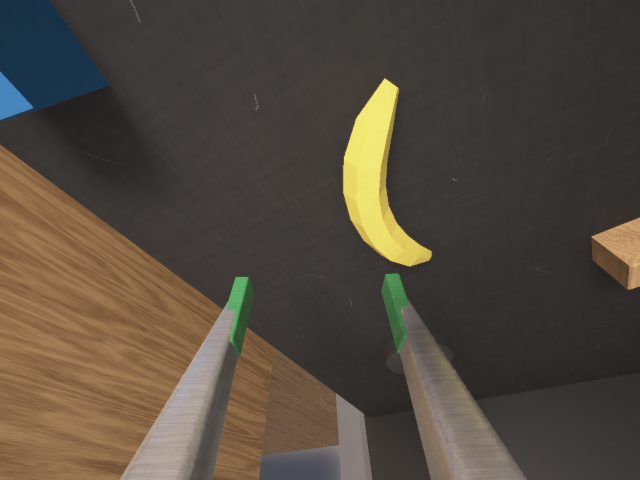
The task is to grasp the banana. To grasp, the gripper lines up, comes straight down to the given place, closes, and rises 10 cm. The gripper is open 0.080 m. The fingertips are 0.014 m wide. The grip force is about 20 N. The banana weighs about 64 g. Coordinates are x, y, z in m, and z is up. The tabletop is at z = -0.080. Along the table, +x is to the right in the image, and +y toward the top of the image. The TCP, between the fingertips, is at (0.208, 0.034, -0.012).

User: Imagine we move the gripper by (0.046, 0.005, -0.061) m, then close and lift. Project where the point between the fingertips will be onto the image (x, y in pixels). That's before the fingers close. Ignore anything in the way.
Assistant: (374, 217)

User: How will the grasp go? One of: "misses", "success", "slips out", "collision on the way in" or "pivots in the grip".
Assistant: success
